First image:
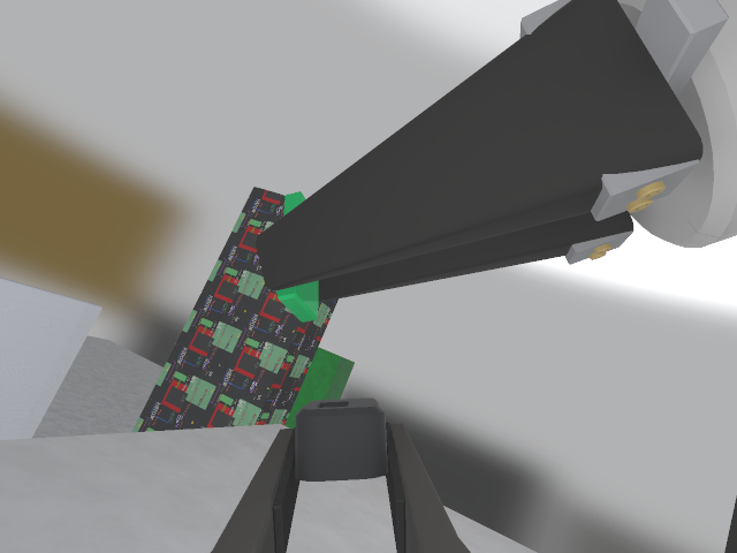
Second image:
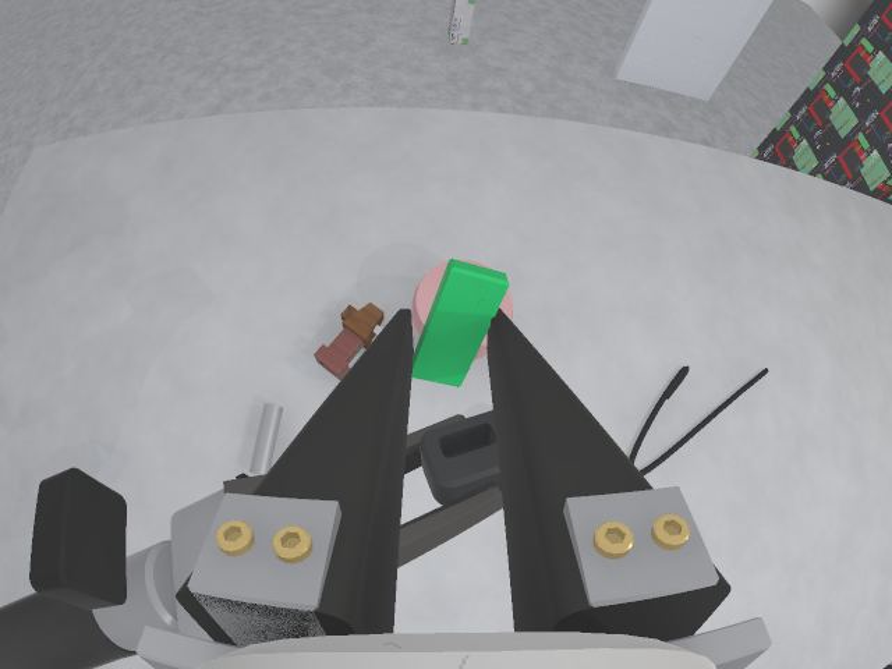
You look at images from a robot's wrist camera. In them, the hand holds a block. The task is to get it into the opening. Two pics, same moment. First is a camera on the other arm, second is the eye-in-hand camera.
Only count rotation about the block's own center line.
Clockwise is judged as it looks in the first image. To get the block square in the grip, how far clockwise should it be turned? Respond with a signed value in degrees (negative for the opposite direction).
-2.6
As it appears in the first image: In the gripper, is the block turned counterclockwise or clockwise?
clockwise
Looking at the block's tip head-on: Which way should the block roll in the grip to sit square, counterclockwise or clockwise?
counterclockwise
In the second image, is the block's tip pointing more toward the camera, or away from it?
away
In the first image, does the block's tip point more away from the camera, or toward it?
toward
